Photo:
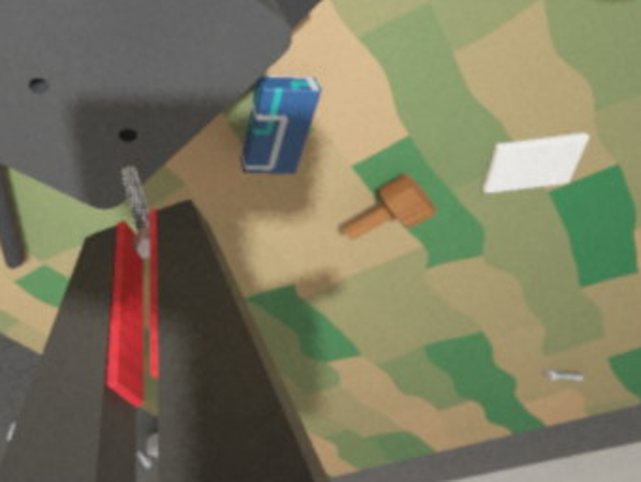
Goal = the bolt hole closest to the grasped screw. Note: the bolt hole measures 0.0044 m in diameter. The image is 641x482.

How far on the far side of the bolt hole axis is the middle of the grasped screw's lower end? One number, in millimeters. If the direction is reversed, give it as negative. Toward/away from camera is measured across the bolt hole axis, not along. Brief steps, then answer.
Tip at [128, 172], bolt hole at [127, 135]
Gap along the axis ≈ 17.6 mm
Pushed straight in, it lands at [131, 112]
Its miss has a component of 23.4 px to the near side
Scale that way ≈ 3.34 px/mm
Offset = 23.4 / 3.34 = 7.0 mm
Answer: -7.0
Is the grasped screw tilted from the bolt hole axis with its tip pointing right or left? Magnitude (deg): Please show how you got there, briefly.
Tip at [128, 172]
10 mm back along its center line: [140, 210]
If it were straight, that would be at [126, 216]
The difference has a component of 12.8 px right
At about 5.81 px/mm, that's 12.8 / 5.81 = 2.2 mm
Its rear end leans asin(2.2 / 10) = 13° that way, so its tip points left
Answer: 13° left
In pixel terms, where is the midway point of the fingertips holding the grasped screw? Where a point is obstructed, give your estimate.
[146, 226]
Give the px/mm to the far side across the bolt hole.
3.2
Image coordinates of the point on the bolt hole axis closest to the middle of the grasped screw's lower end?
[125, 196]
